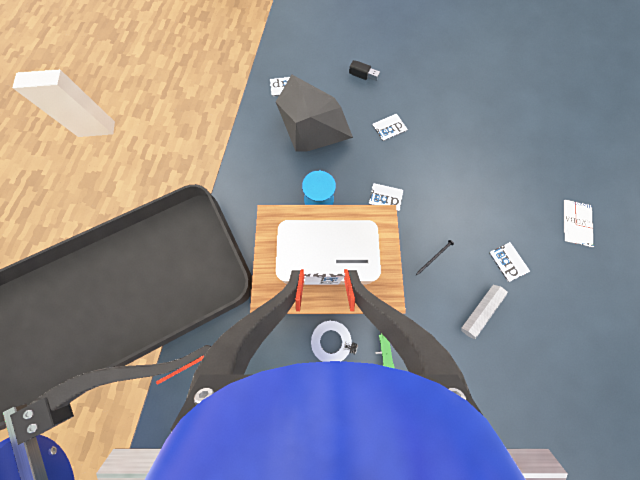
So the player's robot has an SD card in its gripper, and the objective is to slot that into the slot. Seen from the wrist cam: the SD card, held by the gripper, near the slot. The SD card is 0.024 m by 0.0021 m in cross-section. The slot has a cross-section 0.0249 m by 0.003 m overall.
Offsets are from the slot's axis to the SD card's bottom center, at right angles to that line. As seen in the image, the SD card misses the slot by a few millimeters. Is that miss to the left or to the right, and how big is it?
To the left, 24 mm
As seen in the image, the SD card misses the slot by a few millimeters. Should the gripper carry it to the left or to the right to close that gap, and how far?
To the right, 24 mm
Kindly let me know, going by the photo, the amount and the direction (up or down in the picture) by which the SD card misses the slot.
Down, 18 mm
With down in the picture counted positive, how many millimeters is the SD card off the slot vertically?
18 mm
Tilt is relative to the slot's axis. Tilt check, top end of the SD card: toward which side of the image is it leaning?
Right
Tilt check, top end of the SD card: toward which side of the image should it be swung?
Left
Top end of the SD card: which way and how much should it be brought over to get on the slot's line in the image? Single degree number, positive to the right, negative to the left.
-3°
